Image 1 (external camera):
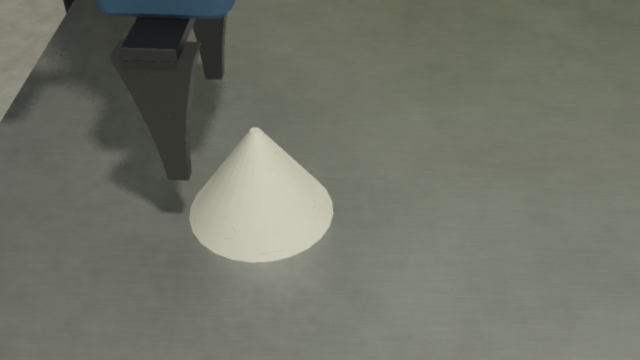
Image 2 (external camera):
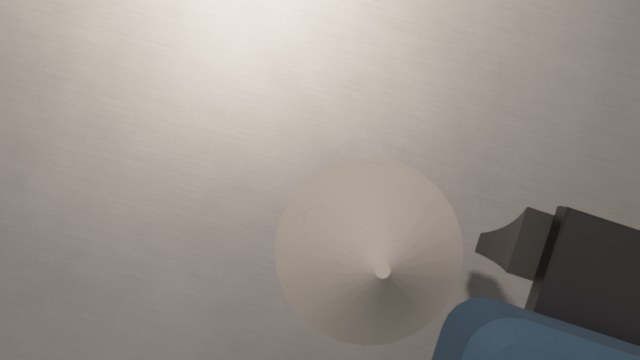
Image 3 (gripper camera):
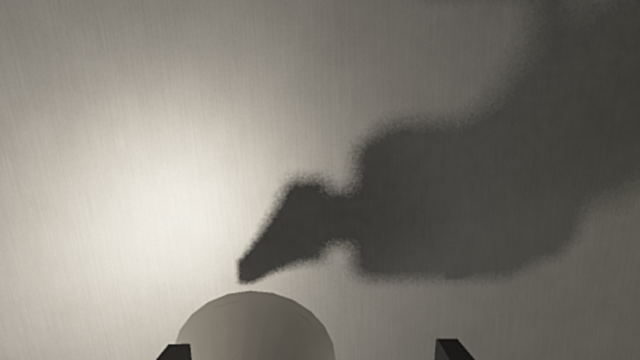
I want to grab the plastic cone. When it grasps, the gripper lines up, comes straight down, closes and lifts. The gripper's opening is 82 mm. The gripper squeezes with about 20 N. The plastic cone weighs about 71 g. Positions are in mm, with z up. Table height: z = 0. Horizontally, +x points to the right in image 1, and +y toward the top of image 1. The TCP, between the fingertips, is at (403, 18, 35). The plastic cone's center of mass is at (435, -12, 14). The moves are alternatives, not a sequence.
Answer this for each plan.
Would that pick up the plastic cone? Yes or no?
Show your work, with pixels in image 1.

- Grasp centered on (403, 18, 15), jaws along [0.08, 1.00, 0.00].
Open fingertips: (186, 203) and (217, 108)
Their height above the table: 15 mm
Way in: clear.
Between the pads: nothing. They close 2 mm to the side of it.
Answer: No

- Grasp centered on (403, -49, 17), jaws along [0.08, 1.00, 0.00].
Open fingertips: (167, 305) and (205, 181)
Their height above the table: 17 mm
Way in: a finger hits the plastic cone at (213, 177).
Answer: No
